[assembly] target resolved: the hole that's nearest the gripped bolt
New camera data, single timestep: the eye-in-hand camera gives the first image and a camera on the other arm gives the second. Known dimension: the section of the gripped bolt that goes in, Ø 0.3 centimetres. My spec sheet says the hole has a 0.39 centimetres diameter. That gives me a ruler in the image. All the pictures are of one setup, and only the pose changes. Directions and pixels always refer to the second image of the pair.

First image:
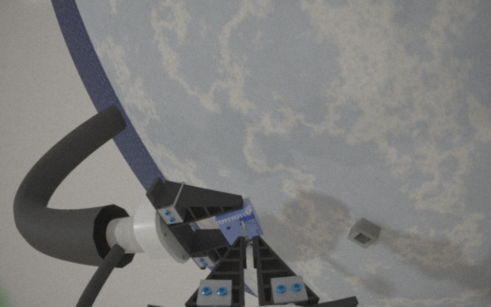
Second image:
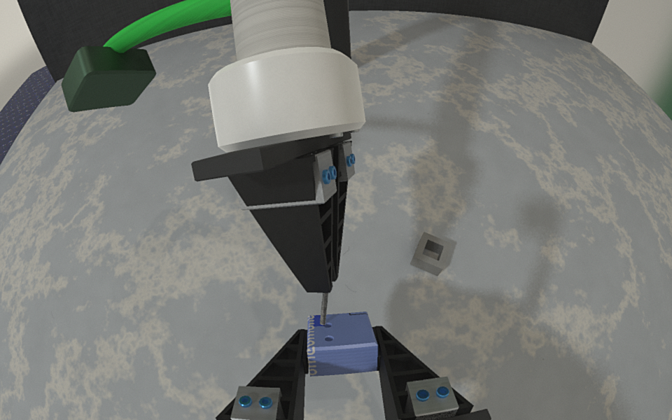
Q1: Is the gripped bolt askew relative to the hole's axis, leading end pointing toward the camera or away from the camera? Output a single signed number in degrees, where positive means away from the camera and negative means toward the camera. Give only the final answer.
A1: -4
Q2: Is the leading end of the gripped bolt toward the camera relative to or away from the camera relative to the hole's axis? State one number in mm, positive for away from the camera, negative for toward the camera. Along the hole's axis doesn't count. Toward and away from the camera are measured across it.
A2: +1
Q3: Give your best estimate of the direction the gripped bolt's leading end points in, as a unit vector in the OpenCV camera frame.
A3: [-0.09, 0.99, 0.14]
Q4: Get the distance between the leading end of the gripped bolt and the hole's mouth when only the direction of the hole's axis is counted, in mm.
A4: 0 mm

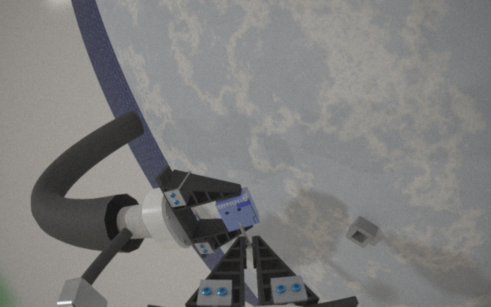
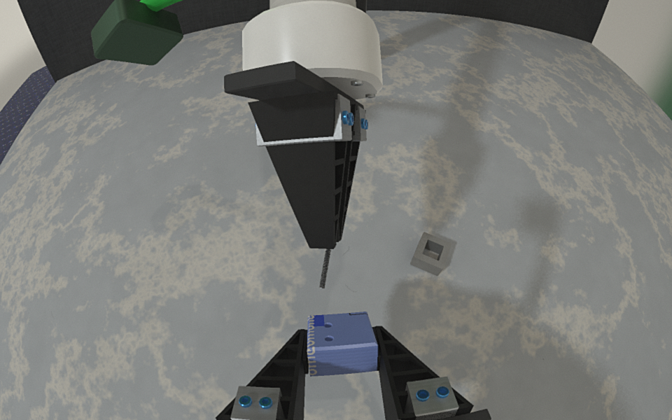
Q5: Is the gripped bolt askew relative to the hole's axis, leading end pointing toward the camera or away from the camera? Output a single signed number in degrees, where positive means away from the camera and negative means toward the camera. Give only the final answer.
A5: -13
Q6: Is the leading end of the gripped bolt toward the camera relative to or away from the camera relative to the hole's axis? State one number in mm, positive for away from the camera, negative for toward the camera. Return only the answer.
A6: +1
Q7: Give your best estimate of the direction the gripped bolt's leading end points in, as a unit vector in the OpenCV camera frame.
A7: [-0.17, 0.99, -0.03]
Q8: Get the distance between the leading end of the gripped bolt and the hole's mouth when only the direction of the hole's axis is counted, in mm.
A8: 21 mm

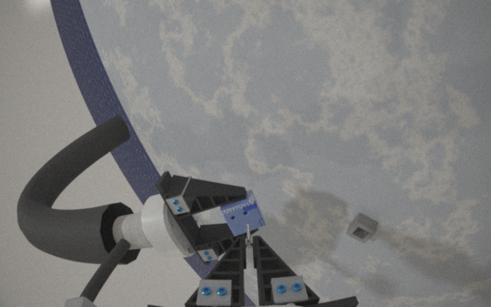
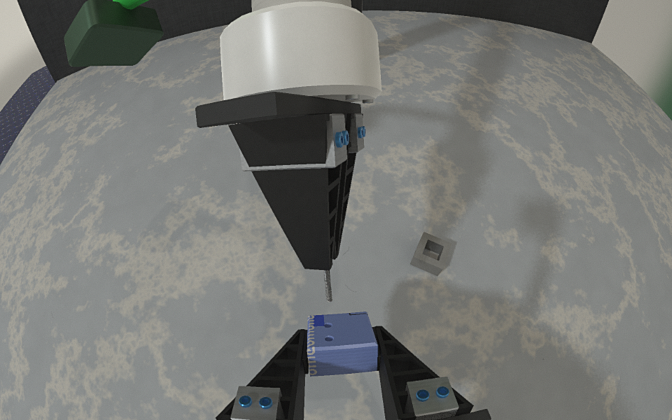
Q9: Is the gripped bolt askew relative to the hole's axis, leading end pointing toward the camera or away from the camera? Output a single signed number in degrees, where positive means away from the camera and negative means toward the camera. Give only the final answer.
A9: +5
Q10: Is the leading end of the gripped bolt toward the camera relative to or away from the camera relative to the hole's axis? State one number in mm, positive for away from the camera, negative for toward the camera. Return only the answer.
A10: 0
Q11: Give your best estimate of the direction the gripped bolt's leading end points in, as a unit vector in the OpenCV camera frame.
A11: [0.07, 0.95, 0.29]
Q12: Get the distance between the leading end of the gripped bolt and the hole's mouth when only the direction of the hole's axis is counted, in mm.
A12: 15 mm

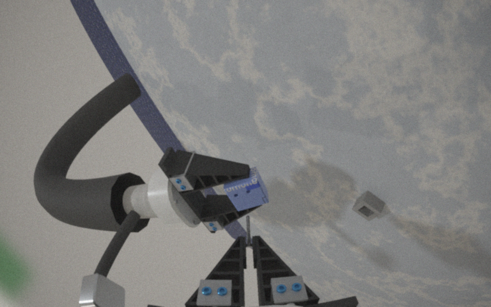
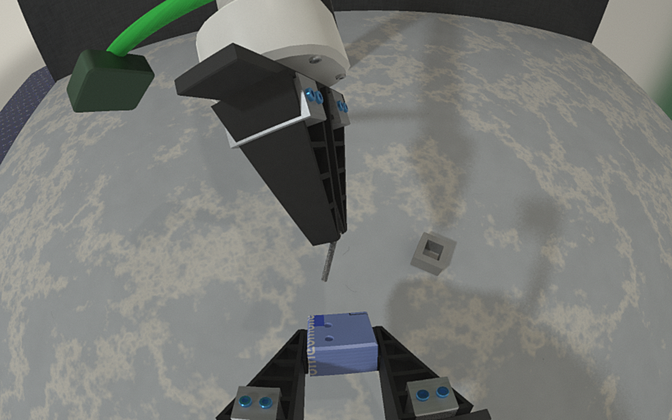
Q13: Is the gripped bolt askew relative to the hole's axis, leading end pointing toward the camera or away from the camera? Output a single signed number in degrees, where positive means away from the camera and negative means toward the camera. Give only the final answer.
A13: +5
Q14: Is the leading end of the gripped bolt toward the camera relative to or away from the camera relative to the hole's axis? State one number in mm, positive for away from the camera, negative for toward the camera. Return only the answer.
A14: -2
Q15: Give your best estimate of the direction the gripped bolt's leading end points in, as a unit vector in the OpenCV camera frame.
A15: [-0.23, 0.93, 0.28]
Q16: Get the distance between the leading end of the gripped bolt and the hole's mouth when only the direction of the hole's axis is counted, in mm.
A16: 27 mm
